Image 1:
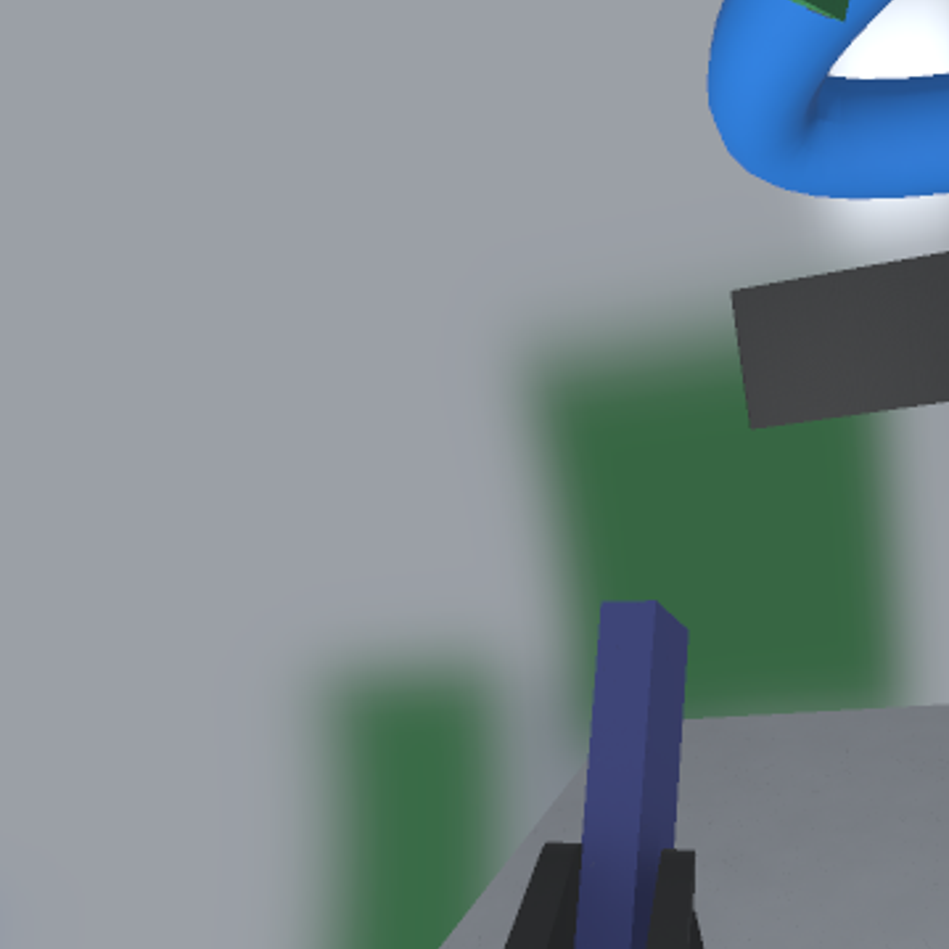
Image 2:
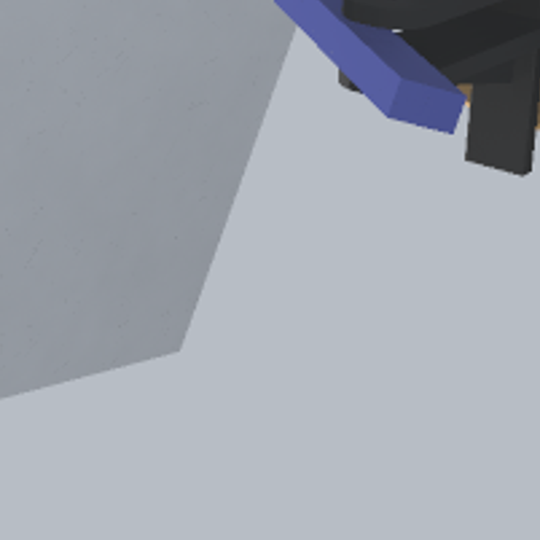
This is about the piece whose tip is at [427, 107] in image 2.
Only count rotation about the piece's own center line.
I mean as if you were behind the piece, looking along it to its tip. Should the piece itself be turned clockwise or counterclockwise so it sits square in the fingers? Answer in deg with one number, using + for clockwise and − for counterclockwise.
16
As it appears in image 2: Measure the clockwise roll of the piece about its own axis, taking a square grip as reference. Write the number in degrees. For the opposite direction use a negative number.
16
